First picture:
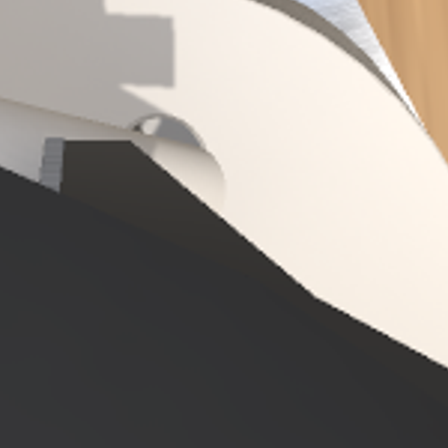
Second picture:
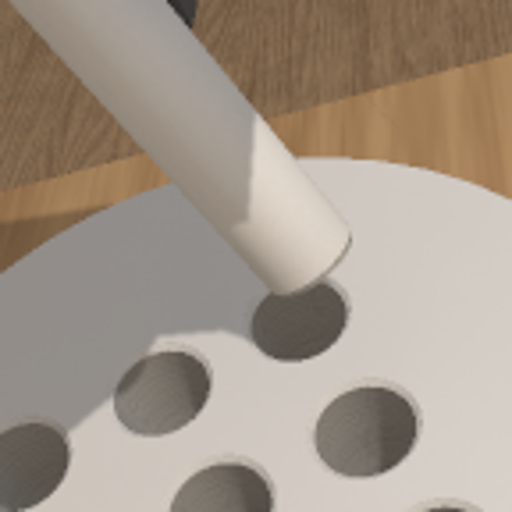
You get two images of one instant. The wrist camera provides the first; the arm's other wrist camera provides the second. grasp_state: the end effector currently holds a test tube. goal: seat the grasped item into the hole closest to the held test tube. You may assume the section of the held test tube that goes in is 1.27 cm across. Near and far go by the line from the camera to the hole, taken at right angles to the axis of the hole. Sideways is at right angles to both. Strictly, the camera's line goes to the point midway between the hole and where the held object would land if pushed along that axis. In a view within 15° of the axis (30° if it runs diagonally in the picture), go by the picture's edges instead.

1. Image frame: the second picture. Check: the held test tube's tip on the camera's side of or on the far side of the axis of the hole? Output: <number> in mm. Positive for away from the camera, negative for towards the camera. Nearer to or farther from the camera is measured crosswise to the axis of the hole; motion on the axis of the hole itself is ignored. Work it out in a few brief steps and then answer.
The second picture: tip at (314, 263), hole at (296, 316)
The first picture: tip at (189, 190), hole at (160, 161)
Let g be the gap along the axis, d the offset away from the second picture's camera, and s the offset to the right in the second picture
s ≈ 4.8 mm
In the second picture it looks 5.0 mm out along the axis: 0.63 g + 0.77 d - 0.02 s = 5.0
In the first picture it looks 1.7 mm out along the axis: 0.26 g - 0.67 d - 0.69 s = 1.7
Solving: g = 11.7 mm, d = -2.9 mm
=> -2.9

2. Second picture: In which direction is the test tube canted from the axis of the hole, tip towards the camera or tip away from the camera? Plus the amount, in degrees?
towards, 27 degrees

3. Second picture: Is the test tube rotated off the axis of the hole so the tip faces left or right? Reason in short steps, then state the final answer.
Tip at (314, 263)
30 mm back along its center line: (145, 67)
If it were straight, that would be at (242, 79)
The difference has a component of 85.8 px left
At about 9.46 px/mm, that's 85.8 / 9.46 = 9.1 mm
Its back end leans asin(9.1 / 30) = 18° that way, so its tip points right
=> right
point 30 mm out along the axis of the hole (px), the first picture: (132, 219)
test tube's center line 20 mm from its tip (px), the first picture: (108, 176)
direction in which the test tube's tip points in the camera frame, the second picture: [0.56, 0.62, 0.55]
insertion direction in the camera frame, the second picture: [0.15, 0.46, 0.87]
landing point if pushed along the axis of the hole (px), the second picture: (336, 318)
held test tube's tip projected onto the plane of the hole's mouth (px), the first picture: (196, 170)

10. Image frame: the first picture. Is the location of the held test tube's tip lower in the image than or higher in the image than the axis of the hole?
lower

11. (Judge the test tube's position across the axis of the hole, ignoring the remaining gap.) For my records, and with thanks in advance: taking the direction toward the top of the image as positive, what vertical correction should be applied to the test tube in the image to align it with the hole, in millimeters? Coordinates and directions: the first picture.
+1.1 mm

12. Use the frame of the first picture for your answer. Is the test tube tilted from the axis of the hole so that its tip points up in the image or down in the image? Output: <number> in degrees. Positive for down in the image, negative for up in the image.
17

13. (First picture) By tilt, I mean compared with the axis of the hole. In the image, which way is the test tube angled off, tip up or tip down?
Tip down
